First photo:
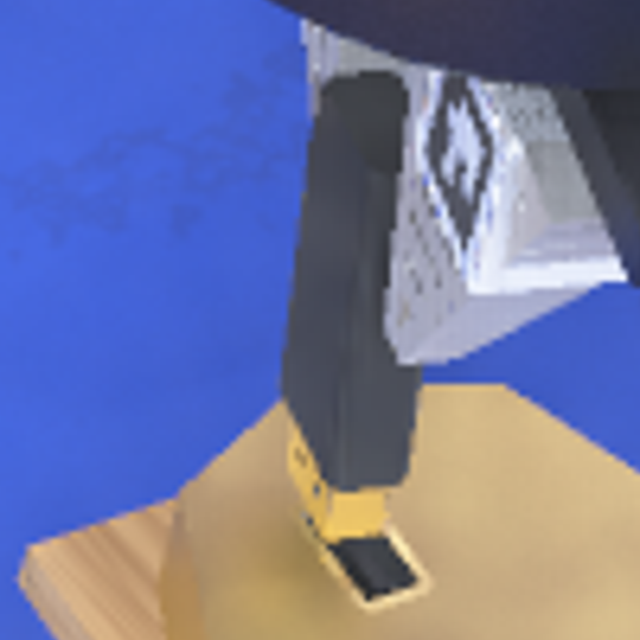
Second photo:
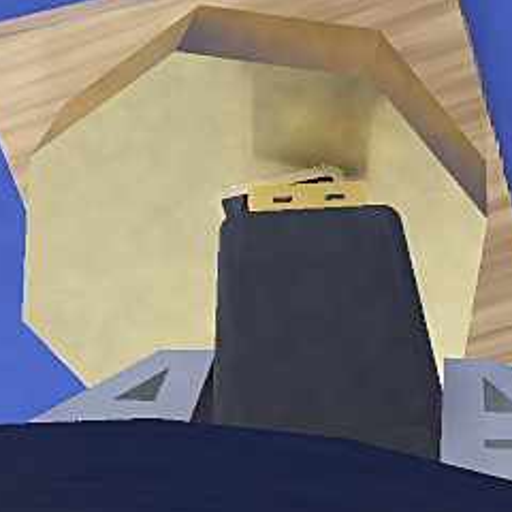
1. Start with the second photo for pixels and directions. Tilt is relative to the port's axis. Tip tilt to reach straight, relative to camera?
4° toward the camera.

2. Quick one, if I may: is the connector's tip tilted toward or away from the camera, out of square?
Away

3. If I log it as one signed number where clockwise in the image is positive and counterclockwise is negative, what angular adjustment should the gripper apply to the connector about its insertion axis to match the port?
-15°

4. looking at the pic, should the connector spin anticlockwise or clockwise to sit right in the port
anticlockwise

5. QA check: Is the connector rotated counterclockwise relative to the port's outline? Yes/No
No

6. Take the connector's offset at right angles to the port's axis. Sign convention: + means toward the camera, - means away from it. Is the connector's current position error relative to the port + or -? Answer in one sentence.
The error is +.

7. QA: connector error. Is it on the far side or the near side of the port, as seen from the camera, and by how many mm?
Near side, 3 mm

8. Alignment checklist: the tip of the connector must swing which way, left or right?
right

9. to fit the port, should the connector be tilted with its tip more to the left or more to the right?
right

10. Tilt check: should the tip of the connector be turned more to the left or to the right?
right

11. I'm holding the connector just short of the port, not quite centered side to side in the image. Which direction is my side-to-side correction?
Leftward.
